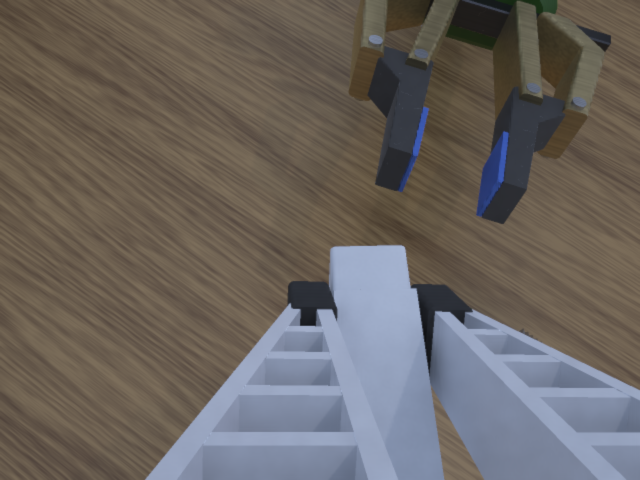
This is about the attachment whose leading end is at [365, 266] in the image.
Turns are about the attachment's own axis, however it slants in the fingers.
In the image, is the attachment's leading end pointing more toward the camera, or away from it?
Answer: Away
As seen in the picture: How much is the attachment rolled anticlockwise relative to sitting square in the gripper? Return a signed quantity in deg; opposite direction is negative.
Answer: 5
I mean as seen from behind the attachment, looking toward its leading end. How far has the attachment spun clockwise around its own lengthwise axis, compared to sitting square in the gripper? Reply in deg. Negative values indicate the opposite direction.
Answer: -5
